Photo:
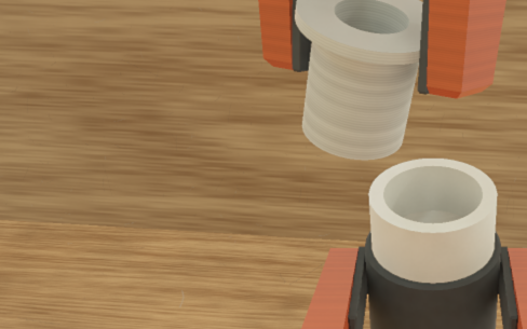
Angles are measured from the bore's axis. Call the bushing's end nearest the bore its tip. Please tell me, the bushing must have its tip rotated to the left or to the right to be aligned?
To the right.

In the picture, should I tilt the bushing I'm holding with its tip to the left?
No

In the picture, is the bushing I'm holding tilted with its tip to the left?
Yes

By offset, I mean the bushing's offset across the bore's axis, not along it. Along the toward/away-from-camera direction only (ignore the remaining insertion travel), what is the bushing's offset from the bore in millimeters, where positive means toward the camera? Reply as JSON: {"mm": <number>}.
{"mm": 11.1}

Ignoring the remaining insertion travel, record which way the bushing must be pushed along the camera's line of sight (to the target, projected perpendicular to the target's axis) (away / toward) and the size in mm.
Away, 11.1 mm

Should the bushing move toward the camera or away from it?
away

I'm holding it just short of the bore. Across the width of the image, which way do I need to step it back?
To the right.

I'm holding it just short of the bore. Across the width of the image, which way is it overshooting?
To the left.

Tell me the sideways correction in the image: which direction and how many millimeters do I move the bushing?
Right, 14.5 mm
